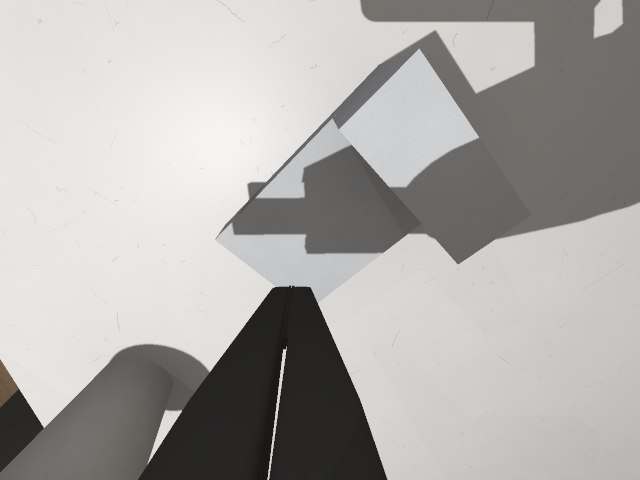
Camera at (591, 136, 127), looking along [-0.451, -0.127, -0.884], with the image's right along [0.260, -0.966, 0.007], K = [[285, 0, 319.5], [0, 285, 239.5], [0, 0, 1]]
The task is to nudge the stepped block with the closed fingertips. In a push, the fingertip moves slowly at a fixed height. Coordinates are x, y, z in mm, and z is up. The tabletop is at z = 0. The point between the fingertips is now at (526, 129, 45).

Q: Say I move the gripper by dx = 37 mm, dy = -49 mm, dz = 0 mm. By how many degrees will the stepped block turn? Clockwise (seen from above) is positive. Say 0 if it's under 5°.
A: -14

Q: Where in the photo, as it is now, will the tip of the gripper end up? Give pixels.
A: (462, 234)

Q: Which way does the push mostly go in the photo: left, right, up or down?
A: right

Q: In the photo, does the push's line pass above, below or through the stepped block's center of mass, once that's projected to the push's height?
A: Below it
